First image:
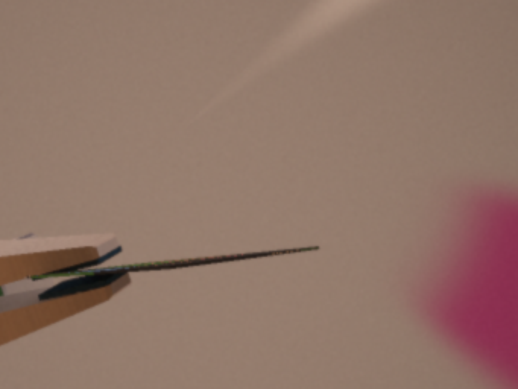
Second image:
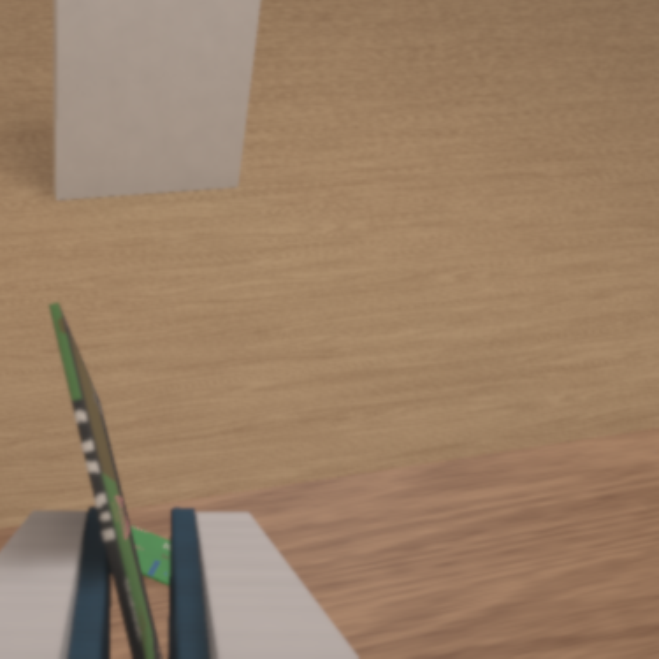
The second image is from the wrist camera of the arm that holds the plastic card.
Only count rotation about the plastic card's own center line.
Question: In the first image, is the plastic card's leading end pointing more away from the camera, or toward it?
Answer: Toward

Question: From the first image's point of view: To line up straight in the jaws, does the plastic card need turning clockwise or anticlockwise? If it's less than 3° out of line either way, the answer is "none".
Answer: Anticlockwise

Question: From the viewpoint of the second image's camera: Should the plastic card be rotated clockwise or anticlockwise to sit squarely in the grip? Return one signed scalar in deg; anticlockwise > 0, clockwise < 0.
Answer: -15.6

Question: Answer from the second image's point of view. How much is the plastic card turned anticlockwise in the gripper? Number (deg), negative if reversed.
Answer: 15.6

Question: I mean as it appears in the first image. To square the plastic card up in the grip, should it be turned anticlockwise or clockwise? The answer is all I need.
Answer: Anticlockwise
